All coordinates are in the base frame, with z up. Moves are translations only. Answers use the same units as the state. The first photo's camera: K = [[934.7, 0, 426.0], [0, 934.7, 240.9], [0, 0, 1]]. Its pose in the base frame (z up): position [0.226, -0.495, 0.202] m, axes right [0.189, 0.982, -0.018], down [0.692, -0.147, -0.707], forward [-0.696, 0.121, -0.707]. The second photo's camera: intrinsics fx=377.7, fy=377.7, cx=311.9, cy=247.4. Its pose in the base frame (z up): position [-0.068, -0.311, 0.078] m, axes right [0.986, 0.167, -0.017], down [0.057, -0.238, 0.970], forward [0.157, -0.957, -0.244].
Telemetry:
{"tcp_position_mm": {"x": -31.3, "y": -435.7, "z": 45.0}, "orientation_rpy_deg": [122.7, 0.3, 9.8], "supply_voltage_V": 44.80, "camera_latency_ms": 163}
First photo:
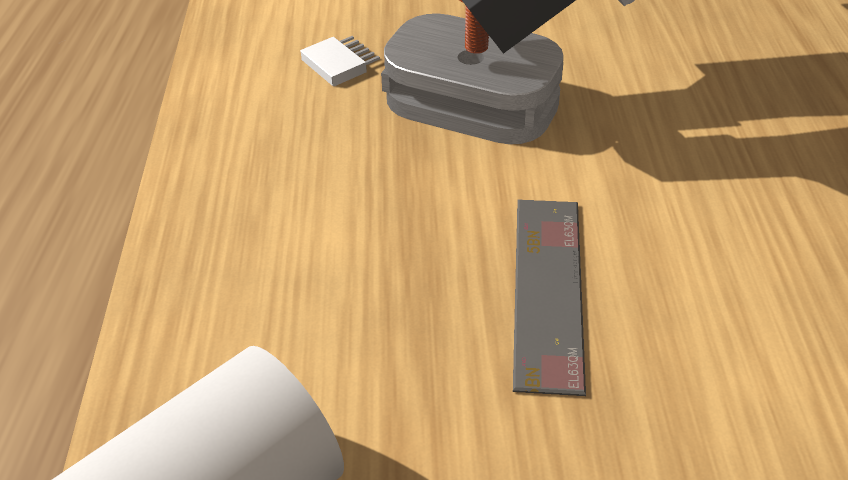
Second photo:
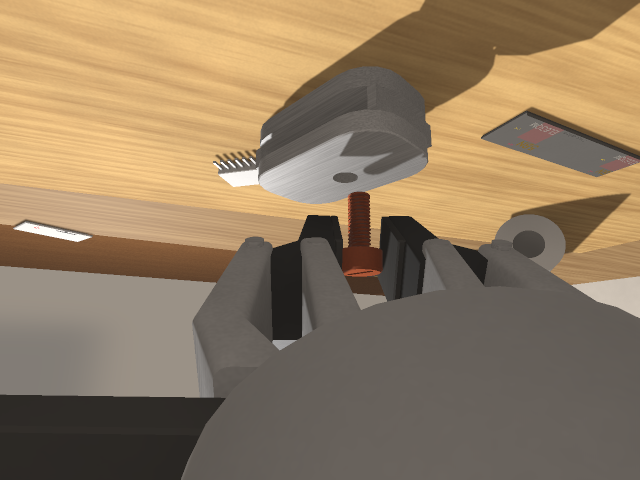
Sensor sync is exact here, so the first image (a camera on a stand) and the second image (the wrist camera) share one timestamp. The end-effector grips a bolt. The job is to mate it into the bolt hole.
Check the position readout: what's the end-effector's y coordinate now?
-435.7 mm
